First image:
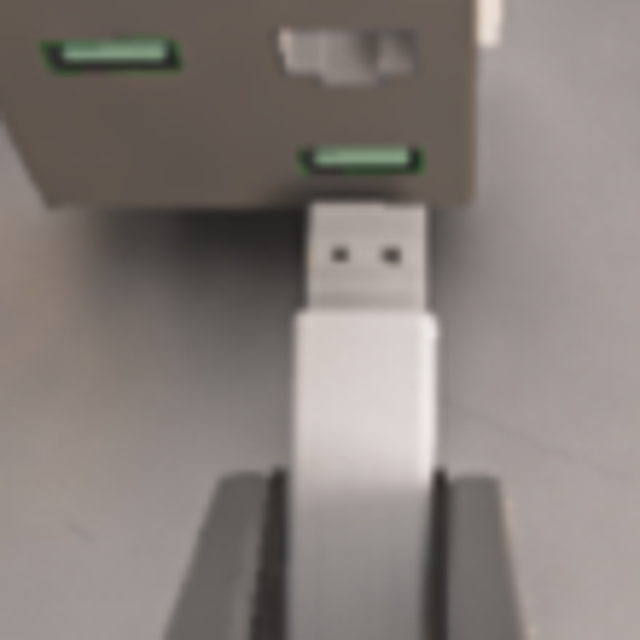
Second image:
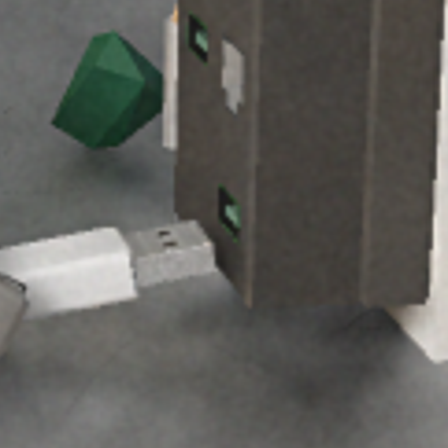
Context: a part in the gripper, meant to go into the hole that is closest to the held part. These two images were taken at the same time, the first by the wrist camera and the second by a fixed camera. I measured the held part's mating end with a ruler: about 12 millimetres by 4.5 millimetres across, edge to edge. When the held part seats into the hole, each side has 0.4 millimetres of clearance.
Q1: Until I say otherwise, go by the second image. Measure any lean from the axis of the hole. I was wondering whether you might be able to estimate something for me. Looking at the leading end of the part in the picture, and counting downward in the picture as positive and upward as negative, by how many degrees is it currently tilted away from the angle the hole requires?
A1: -8.7°
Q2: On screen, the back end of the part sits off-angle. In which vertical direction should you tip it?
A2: Up
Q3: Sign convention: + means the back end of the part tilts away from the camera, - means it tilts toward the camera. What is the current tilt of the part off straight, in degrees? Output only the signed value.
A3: +3.4
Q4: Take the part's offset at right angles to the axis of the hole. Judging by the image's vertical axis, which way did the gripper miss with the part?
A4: Down
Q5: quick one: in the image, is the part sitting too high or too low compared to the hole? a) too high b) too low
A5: b
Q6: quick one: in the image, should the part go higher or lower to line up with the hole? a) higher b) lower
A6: a
